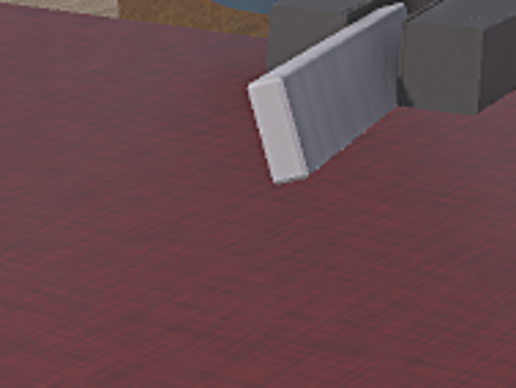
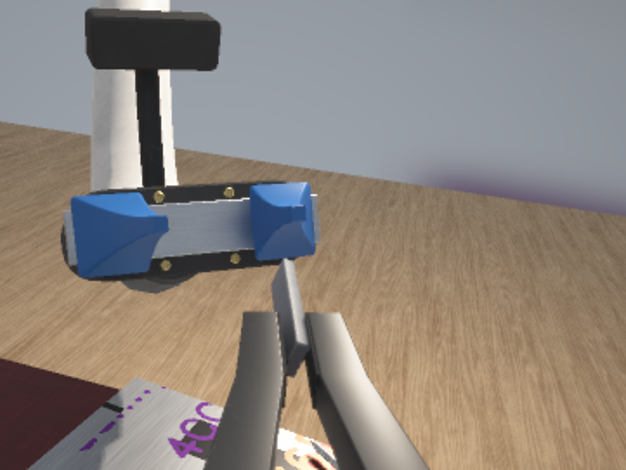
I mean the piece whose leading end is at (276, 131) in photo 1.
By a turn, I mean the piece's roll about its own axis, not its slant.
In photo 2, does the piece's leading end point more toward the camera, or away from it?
away
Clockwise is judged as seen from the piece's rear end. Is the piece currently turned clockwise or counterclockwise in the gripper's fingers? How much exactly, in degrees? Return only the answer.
clockwise, 19°
